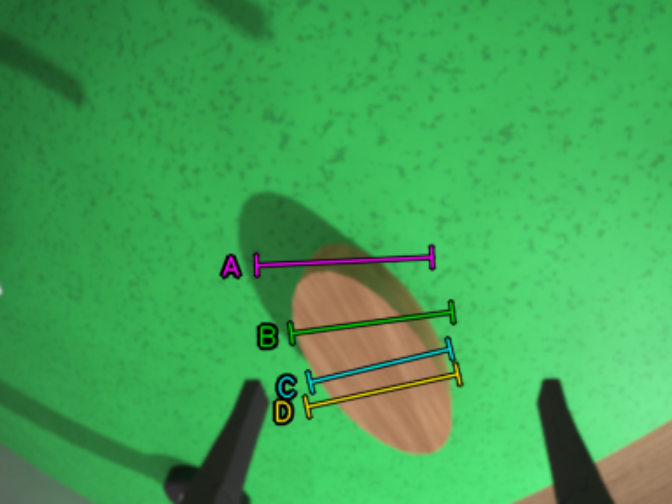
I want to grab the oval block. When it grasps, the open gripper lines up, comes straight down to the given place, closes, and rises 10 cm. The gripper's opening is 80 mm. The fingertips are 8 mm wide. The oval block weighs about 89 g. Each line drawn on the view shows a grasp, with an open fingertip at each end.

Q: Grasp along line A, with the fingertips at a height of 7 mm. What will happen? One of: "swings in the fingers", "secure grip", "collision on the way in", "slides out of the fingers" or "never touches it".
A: slides out of the fingers
